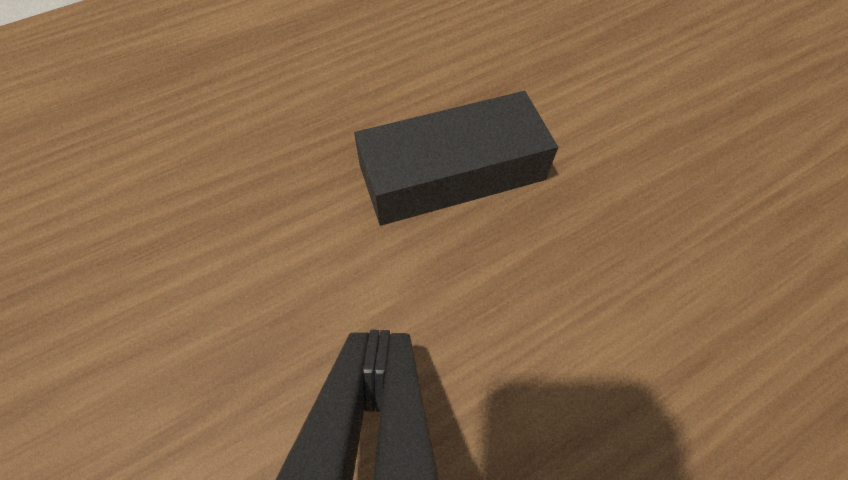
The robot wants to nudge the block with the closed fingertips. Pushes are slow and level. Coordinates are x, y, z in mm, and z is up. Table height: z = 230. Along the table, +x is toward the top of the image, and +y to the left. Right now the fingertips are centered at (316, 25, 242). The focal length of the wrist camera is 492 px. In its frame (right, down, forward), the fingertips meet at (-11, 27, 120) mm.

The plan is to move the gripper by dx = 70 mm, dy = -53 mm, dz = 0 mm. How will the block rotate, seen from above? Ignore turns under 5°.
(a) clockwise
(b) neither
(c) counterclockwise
c

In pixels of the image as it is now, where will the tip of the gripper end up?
(558, 131)

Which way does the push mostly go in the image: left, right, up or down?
up
